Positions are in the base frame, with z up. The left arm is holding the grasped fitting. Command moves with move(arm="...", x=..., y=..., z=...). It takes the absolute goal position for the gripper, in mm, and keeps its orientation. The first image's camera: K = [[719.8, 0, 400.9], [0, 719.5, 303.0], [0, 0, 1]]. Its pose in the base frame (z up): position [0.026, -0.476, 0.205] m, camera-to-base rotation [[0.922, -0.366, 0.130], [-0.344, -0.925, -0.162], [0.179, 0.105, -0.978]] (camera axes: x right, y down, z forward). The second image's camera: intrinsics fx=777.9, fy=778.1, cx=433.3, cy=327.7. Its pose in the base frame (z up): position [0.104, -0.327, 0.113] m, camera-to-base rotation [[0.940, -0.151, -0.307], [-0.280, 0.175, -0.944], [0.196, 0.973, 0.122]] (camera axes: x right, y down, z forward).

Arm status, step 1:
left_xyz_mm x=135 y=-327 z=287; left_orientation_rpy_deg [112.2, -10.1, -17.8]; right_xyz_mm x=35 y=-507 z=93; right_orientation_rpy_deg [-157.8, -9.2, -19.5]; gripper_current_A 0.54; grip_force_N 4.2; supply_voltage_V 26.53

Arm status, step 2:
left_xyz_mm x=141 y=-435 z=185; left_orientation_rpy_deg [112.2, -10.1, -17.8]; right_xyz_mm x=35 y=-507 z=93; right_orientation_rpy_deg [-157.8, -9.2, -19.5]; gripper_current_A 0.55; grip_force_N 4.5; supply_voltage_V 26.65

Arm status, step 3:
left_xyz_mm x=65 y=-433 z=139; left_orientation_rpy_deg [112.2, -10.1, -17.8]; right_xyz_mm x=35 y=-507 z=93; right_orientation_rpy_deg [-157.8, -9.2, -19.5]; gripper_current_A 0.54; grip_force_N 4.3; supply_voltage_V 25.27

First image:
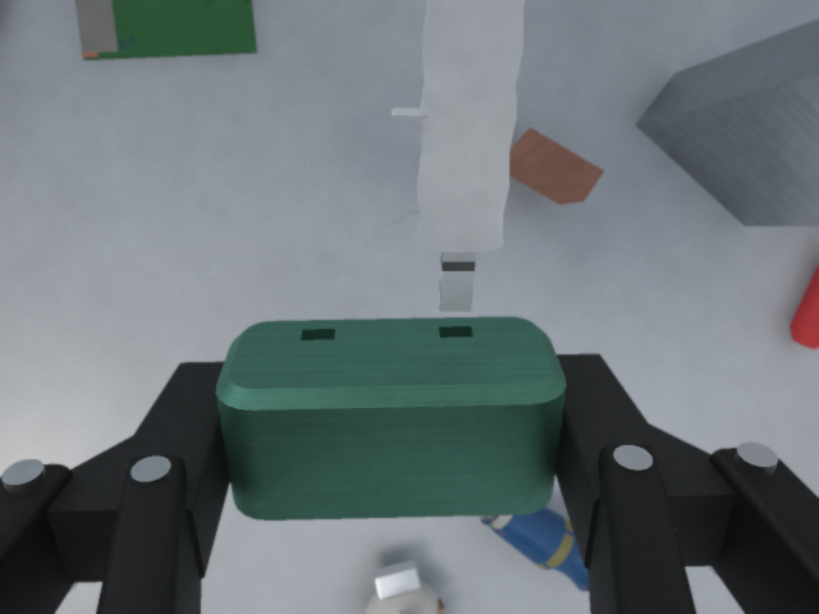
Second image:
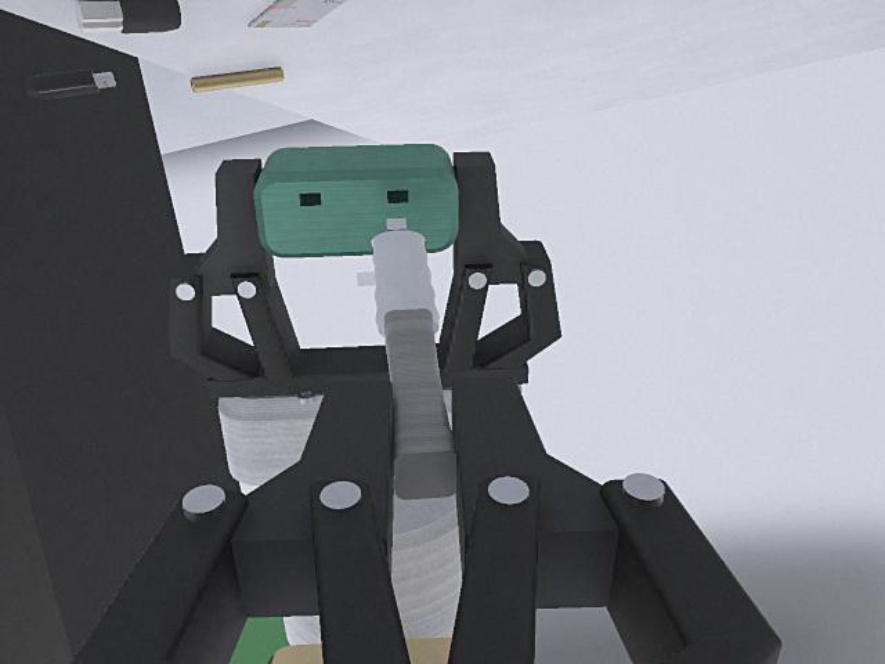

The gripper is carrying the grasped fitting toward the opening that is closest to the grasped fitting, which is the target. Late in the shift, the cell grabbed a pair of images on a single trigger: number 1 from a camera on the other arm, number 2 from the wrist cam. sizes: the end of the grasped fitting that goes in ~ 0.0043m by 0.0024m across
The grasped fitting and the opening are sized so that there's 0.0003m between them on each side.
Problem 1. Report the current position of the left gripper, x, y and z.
x=65 y=-433 z=139

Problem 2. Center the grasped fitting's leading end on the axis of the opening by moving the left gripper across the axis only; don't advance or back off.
move(arm="left", x=67, y=-432, z=135)
